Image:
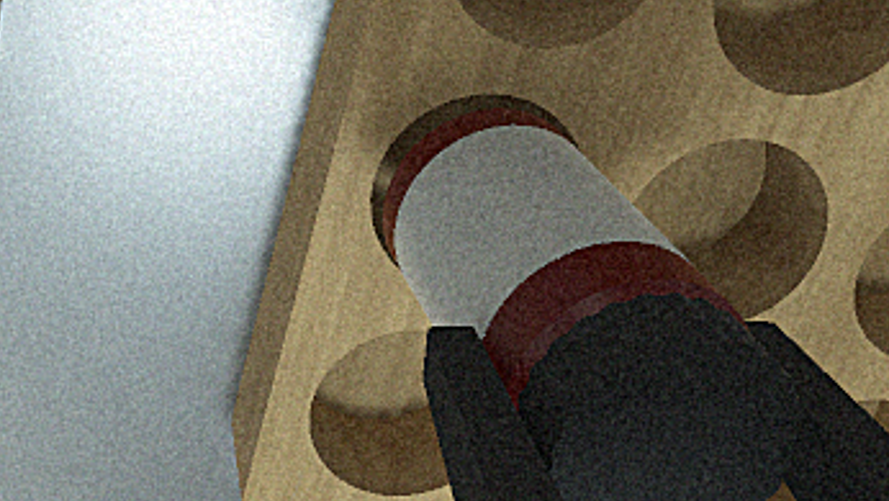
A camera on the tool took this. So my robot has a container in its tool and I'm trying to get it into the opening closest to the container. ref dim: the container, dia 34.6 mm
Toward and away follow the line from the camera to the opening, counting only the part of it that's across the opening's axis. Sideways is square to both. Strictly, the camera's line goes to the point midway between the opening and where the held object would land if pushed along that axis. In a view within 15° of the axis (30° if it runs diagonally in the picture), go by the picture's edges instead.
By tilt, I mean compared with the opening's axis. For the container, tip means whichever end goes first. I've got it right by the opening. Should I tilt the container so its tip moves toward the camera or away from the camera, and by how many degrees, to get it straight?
Tip away from the camera, 3.3°
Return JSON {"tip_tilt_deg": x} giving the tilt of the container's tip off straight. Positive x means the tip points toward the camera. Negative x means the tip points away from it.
{"tip_tilt_deg": 3.3}
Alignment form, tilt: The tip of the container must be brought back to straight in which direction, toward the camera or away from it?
The tip must be brought back 3.3° away from the camera.
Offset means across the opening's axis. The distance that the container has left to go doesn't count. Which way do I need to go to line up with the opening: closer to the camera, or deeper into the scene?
Deeper into the scene.
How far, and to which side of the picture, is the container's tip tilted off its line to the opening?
4.8° to the left
